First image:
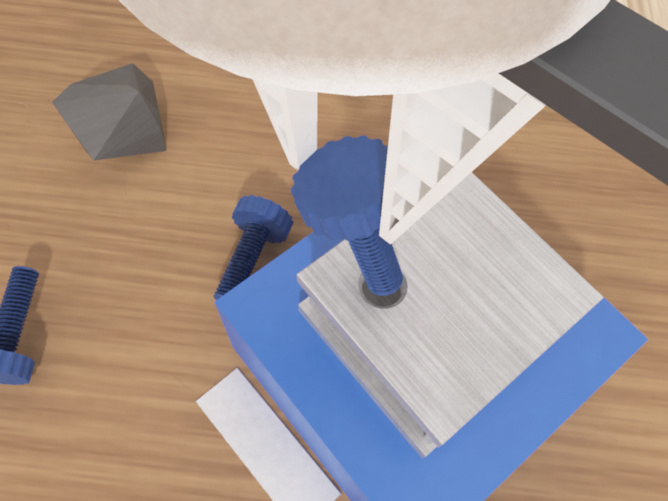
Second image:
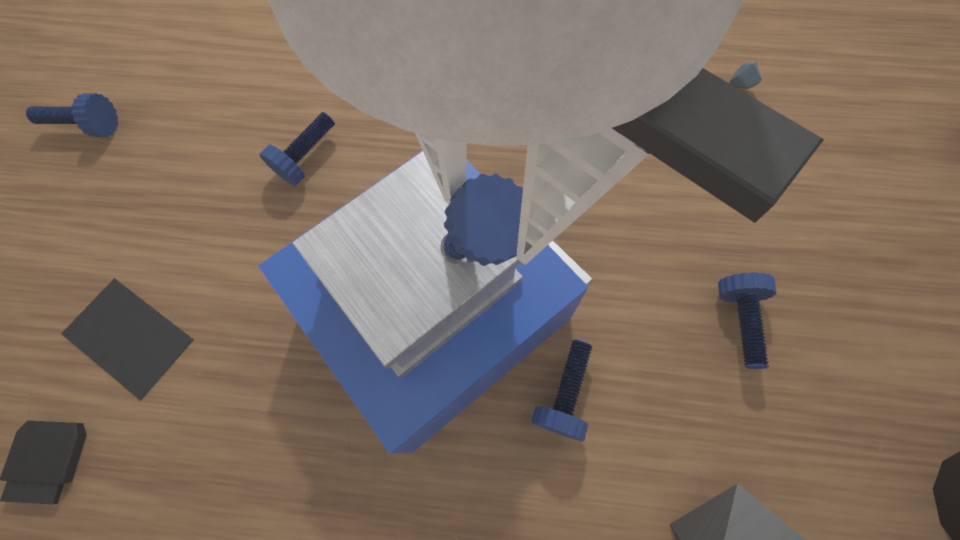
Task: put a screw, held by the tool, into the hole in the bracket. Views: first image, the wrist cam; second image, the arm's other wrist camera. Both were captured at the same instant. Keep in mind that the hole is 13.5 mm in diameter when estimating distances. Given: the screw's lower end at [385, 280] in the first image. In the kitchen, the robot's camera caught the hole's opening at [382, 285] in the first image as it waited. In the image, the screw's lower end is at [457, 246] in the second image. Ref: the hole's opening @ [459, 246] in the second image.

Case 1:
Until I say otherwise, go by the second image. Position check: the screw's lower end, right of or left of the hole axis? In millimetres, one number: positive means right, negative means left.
-0.7

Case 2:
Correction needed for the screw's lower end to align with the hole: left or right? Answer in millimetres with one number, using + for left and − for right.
-0.7

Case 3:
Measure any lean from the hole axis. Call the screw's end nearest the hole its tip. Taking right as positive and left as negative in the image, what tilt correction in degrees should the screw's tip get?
15.5°

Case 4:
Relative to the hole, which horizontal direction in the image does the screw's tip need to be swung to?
Right

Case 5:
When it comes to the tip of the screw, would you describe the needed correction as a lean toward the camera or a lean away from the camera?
Toward

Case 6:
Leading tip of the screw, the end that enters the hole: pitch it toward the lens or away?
Toward the lens
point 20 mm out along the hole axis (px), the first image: [390, 259]
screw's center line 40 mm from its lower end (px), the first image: [353, 199]
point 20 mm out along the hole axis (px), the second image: [455, 225]
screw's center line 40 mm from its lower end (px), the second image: [485, 223]
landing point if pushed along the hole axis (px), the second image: [457, 248]
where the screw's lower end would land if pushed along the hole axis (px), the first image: [384, 283]

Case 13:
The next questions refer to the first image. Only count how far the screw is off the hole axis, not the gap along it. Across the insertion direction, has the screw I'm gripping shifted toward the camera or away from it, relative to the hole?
It has shifted away from the camera.

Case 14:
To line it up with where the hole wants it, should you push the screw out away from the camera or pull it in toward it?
Pull in
